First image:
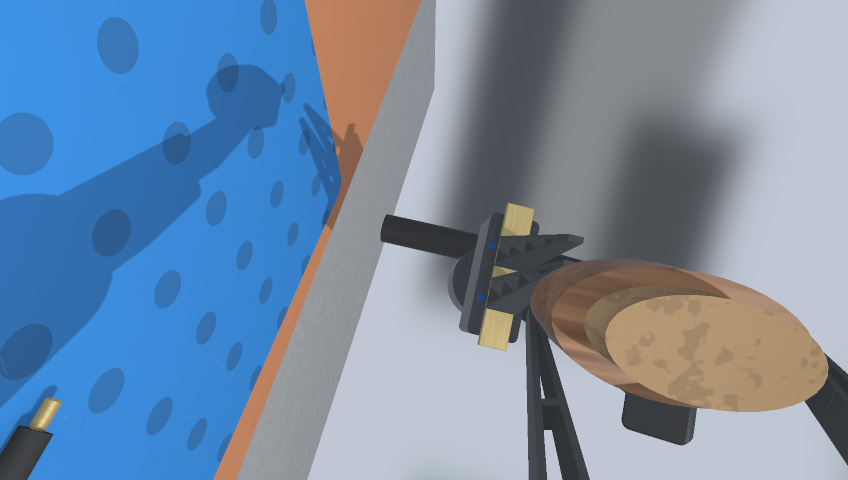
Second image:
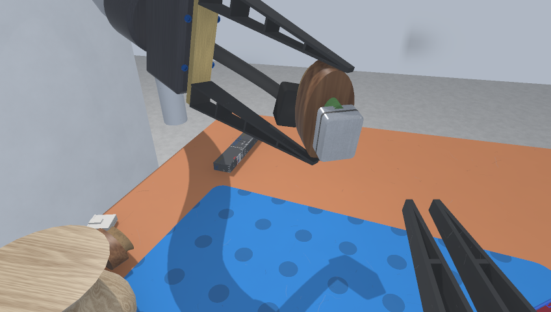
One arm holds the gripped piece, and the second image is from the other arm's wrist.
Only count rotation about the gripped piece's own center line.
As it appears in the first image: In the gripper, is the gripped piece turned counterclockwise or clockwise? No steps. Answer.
Clockwise
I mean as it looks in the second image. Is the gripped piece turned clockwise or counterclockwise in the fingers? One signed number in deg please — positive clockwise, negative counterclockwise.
-12
